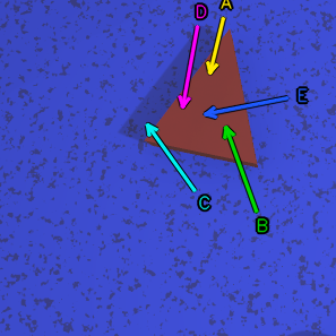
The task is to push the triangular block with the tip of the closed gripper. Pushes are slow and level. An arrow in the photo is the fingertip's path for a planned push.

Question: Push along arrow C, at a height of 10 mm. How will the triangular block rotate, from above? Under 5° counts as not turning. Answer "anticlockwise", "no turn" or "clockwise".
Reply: clockwise

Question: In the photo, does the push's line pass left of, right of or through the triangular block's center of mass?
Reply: Left of it

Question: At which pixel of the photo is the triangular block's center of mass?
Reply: (212, 113)

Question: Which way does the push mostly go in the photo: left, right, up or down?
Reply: up

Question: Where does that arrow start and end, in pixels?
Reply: From (194, 190) to (147, 125)
